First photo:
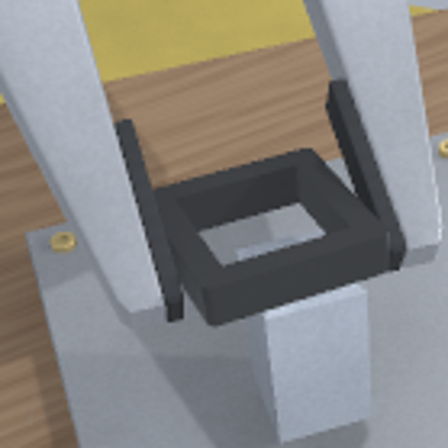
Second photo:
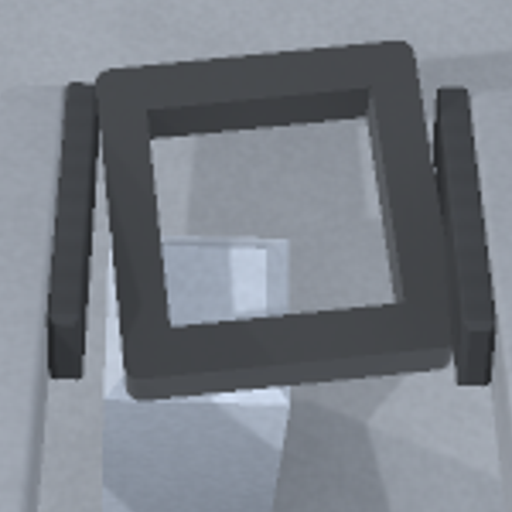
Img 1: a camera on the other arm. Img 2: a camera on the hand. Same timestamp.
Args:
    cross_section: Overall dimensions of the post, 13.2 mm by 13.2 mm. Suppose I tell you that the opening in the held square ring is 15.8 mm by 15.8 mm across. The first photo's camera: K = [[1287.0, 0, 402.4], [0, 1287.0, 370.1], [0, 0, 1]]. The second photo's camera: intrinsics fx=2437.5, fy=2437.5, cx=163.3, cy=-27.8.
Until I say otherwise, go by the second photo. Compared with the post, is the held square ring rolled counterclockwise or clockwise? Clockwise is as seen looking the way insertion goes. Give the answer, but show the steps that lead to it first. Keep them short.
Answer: Across its bottom, its midline runs from [111, 248] to [429, 215]
Matched to the post, that would run from [110, 229] to [431, 234]
So it's rolled about 7° counterclockwise
=> counterclockwise
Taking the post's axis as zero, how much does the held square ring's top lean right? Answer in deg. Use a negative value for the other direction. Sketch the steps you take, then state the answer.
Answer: Bottom at [271, 231]
10 mm back along its center line: [275, 180]
If it were straight, that would be at [280, 162]
The difference has a component of 3.5 px left
At about 14.95 px/mm, that's 3.5 / 14.95 = 0.2 mm
Its top leans asin(0.2 / 10) = 1° that way, so its bottom points right
=> -1
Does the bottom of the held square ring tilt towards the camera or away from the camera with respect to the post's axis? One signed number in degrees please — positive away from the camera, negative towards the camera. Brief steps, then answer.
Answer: Bottom at [271, 231]
10 mm back along its center line: [275, 180]
If it were straight, that would be at [280, 162]
The difference has a component of 18.0 px towards the camera
At about 13.05 px/mm, that's 18.0 / 13.05 = 1.4 mm
Its top leans asin(1.4 / 10) = 8° that way, so its bottom points away from the camera
=> 8
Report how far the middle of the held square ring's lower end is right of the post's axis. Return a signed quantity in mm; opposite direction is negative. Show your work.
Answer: Bottom at [271, 231], post at [198, 306]
Gap along the axis ≈ 5.9 mm
Pushed straight on, it lands at [265, 269]
Its miss has a component of 62.3 px right
Scale that way ≈ 13.87 px/mm
Offset = 62.3 / 13.87 = 4.5 mm
=> 4.5
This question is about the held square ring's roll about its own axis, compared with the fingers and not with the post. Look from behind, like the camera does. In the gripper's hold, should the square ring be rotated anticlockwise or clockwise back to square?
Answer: It should be rotated clockwise by 7 degrees.
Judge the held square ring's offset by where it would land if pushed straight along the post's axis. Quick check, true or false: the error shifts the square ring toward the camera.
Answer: False
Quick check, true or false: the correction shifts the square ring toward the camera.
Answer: True
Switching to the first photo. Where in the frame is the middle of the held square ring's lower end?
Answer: [265, 251]
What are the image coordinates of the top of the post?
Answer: [299, 261]
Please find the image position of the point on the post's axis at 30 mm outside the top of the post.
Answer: [280, 57]
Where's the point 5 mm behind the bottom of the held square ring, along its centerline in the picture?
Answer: [261, 216]
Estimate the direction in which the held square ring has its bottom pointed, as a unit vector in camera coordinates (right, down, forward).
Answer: [0.02, 0.77, 0.64]
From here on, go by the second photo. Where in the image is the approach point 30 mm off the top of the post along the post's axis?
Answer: [218, 91]
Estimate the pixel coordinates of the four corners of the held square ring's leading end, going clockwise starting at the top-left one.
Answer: [96, 101], [406, 69], [454, 369], [127, 404]
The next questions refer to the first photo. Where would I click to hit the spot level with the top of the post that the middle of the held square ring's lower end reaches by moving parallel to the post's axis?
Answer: [269, 286]
